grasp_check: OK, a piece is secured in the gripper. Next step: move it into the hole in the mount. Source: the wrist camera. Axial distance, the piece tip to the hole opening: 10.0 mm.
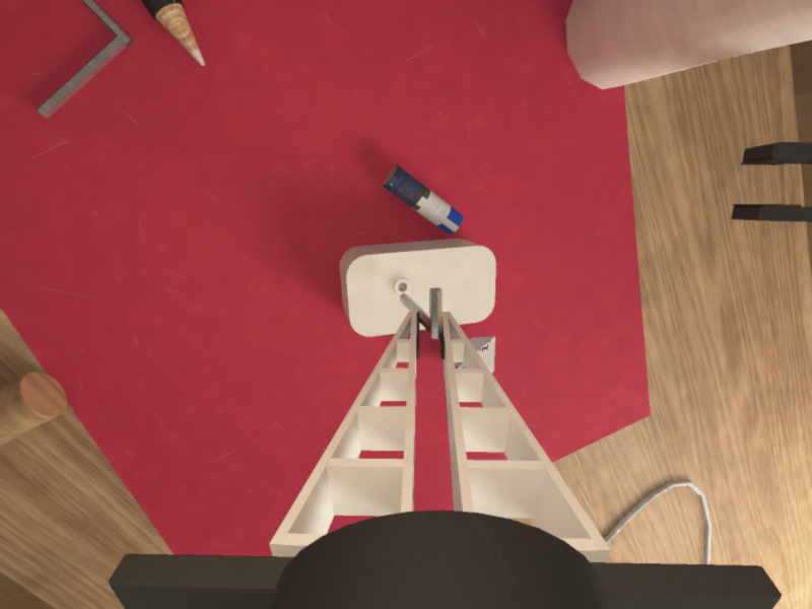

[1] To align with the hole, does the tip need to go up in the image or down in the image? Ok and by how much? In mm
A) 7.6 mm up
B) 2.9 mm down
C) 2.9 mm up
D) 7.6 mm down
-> C

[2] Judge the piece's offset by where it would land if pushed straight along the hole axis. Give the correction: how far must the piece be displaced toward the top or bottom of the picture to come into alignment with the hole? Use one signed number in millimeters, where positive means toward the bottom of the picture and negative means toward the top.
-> -2.9 mm

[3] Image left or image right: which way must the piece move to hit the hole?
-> Image right

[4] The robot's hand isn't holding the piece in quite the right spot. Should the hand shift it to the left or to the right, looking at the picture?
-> It should shift it to the right.
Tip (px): (403, 297)
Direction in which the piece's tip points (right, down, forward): [-0.28, -0.28, 0.92]
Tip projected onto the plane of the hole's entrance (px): (398, 292)
